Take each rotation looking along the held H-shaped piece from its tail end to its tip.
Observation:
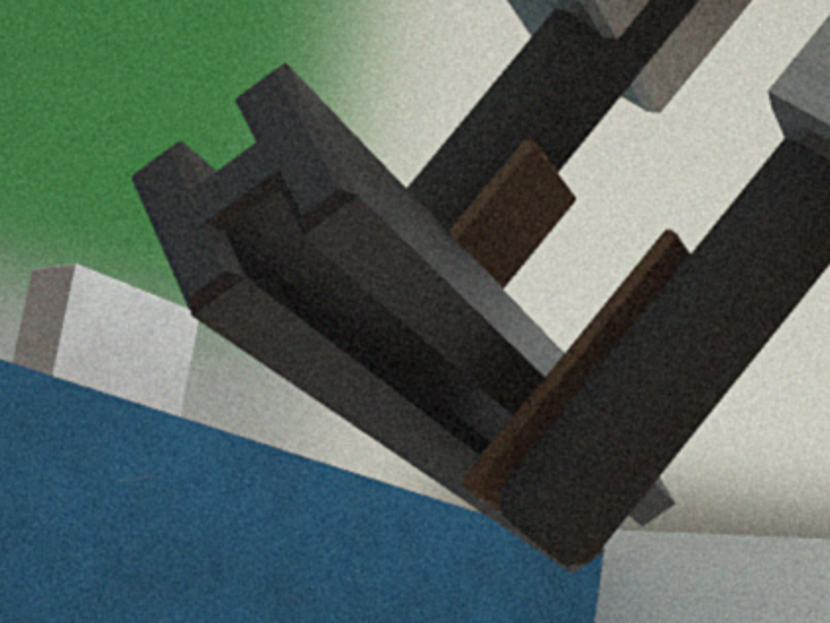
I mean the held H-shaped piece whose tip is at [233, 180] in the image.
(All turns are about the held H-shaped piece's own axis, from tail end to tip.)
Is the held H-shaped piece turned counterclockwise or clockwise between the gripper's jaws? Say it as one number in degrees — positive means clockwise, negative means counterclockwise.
-19
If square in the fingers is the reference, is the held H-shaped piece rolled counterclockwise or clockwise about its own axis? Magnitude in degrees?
counterclockwise, 19°
